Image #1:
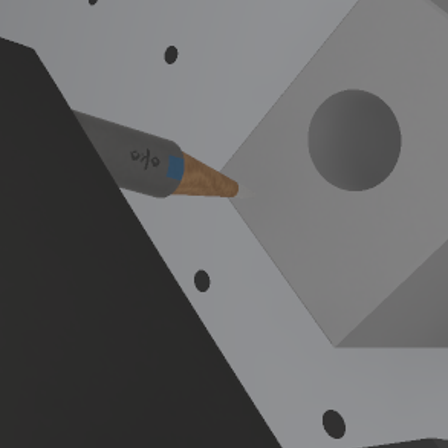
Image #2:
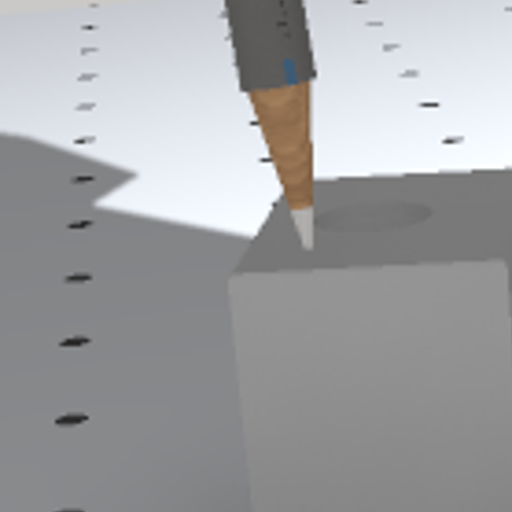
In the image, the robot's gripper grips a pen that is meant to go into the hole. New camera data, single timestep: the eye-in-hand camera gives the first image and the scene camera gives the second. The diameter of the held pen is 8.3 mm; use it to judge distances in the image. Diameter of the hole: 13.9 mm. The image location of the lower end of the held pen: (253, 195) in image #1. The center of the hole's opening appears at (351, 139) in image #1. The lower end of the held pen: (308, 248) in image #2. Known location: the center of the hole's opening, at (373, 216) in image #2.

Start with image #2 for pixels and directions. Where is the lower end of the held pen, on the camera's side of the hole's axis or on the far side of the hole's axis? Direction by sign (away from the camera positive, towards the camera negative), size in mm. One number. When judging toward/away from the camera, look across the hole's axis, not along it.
-16
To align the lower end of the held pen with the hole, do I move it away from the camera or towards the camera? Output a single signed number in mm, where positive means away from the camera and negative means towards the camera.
16
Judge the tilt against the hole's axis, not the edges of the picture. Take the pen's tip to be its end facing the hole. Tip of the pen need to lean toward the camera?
No
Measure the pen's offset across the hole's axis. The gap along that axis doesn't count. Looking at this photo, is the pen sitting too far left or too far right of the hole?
It's sitting too far left.
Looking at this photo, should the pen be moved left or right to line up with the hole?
It should be moved right.
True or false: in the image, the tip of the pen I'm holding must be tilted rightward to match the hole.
False
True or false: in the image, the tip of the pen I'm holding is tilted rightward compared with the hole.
True
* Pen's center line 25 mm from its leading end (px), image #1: (126, 158)
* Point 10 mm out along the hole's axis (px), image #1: (303, 130)
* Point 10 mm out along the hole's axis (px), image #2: (365, 132)
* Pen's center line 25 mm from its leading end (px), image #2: (267, 22)
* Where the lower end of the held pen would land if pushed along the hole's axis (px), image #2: (309, 258)
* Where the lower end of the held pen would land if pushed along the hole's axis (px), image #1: (258, 195)
